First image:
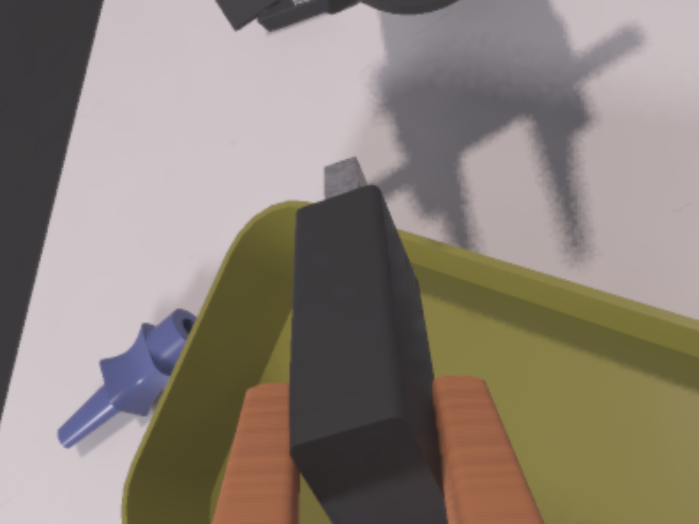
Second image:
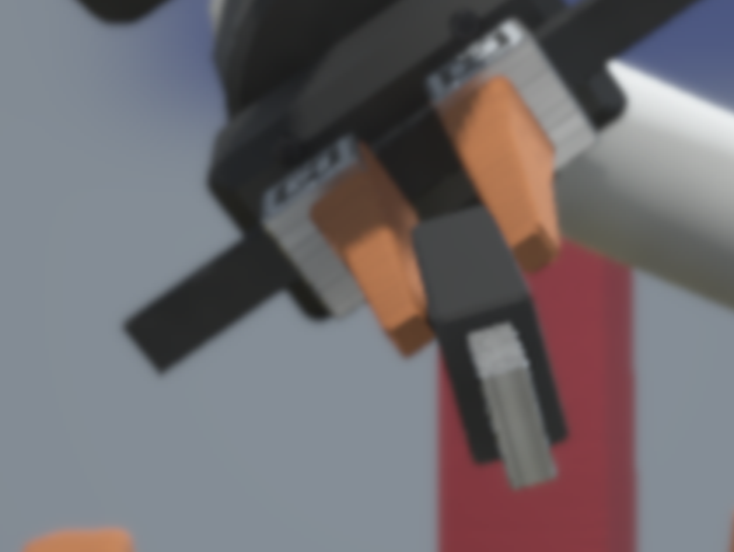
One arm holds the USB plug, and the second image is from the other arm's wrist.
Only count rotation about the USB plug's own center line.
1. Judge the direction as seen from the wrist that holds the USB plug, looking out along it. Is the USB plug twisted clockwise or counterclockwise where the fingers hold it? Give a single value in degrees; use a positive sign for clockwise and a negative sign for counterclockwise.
-19

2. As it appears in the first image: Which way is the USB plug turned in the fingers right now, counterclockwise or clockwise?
counterclockwise
